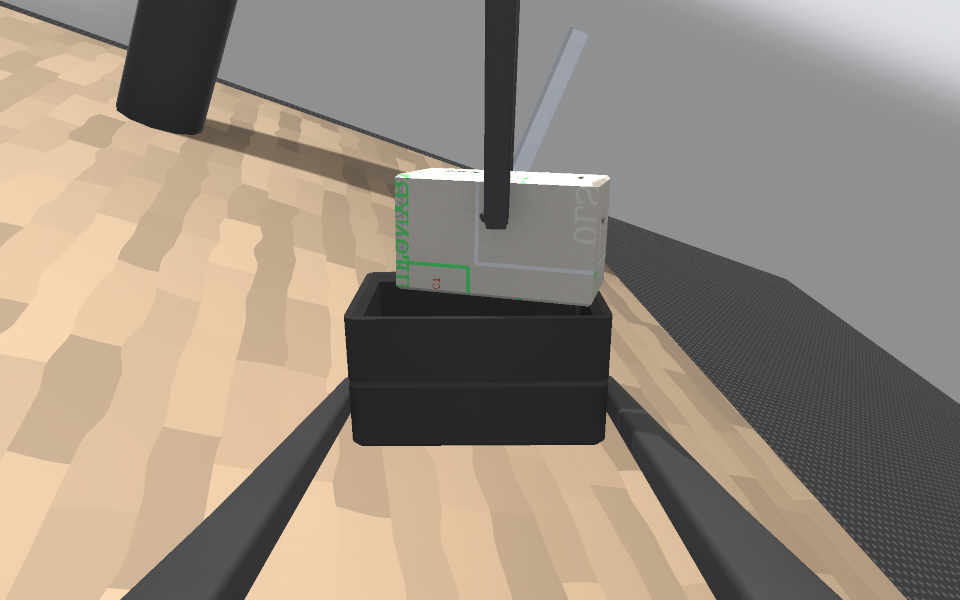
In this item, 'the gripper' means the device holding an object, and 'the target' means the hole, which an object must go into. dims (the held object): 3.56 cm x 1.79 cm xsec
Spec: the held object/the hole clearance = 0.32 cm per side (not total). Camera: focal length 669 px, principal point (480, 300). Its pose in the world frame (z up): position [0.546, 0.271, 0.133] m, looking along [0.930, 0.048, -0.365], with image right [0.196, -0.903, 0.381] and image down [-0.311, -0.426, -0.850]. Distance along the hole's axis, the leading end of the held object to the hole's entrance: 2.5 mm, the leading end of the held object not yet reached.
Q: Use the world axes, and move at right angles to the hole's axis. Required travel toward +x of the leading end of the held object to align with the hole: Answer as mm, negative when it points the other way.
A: +3.1
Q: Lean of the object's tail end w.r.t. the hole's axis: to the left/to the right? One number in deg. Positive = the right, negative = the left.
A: +1
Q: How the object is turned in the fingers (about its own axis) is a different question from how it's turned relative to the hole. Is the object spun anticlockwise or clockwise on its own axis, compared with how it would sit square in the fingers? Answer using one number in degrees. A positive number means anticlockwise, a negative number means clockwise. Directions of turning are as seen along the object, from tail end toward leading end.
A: -13
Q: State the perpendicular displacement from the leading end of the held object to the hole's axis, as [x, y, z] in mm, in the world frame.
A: [3.1, 4.9, -2.1]
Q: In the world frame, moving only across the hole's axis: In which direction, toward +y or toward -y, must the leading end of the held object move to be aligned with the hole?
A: +y
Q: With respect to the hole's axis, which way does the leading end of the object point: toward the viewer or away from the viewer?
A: Toward
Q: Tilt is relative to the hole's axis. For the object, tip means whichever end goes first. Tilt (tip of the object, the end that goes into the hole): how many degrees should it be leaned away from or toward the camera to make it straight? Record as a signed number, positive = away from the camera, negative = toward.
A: 3°
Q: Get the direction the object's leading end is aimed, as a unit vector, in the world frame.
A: [-0.06, -0.38, -0.92]
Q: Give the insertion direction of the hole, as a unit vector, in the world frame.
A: [0.00, -0.39, -0.92]
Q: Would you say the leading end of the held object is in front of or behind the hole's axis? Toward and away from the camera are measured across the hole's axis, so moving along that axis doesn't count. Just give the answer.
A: In front
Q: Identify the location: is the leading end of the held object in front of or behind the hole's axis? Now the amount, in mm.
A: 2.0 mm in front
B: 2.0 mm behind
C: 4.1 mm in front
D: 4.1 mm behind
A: C
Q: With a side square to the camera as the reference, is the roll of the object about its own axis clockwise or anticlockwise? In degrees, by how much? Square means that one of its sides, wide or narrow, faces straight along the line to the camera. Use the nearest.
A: Clockwise, 14°
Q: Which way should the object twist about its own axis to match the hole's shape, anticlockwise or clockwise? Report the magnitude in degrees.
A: Anticlockwise, 17°
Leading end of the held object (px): (502, 286)
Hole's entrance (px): (478, 292)
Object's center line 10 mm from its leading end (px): (504, 233)
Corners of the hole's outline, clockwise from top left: (379, 275), (576, 274), (596, 312), (360, 313)
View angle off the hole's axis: 72°
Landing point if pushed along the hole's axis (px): (502, 299)
